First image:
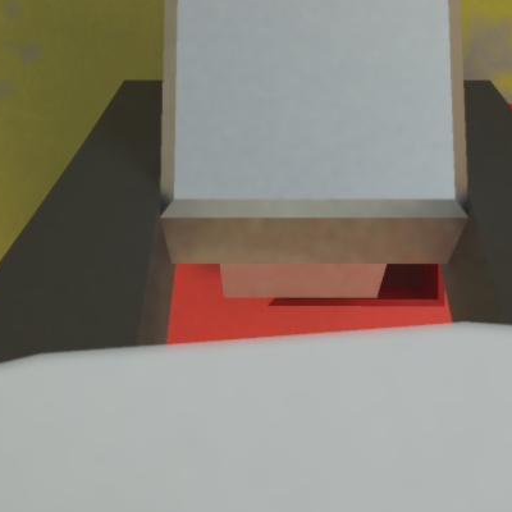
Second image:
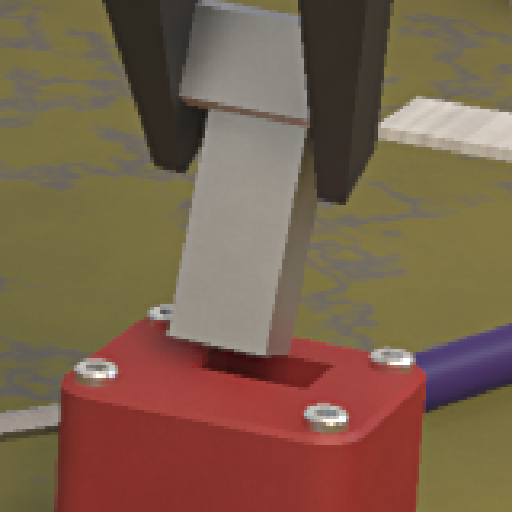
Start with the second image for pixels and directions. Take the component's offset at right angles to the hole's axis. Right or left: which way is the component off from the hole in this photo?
It's off to the left.

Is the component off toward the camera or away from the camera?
away from the camera

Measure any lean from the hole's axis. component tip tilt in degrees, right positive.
-7

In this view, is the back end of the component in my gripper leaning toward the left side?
No

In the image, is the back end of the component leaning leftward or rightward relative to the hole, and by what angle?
Rightward, 7°

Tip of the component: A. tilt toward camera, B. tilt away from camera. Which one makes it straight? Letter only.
B
